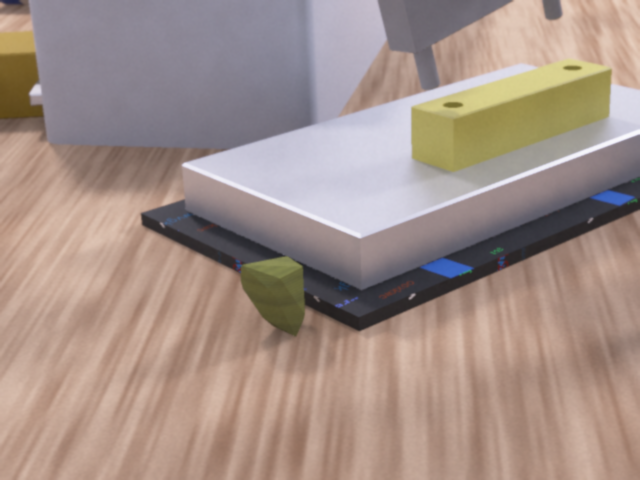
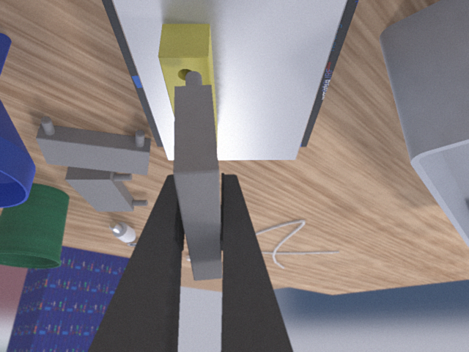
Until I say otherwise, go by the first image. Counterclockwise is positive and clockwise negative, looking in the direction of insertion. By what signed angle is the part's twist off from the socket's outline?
-2°
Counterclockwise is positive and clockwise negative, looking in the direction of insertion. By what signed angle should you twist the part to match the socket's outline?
+2°
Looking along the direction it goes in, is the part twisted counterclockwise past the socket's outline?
No.
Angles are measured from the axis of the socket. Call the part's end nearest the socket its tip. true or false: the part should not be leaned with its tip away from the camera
true
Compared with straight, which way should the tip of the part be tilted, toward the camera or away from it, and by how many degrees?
Toward the camera, 5°
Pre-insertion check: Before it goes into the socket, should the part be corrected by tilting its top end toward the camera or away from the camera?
Its top end should be tilted 5° away from the camera.
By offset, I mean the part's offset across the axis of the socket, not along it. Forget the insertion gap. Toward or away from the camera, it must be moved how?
Away from the camera
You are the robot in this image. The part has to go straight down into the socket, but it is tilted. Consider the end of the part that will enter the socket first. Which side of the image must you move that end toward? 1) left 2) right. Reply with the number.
1
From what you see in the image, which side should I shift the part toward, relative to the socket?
The right
